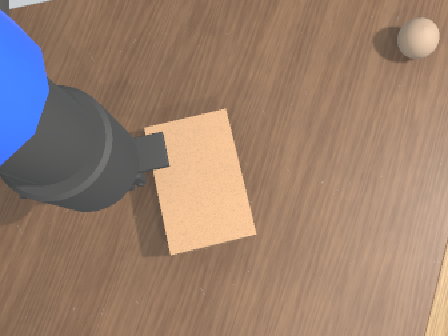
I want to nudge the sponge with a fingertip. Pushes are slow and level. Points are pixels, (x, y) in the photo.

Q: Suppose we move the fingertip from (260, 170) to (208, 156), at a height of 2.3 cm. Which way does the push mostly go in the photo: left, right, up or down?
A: left

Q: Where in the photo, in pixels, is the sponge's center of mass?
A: (201, 182)

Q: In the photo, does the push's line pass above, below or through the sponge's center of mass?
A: Above it

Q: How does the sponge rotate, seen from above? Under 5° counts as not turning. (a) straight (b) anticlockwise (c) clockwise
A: b
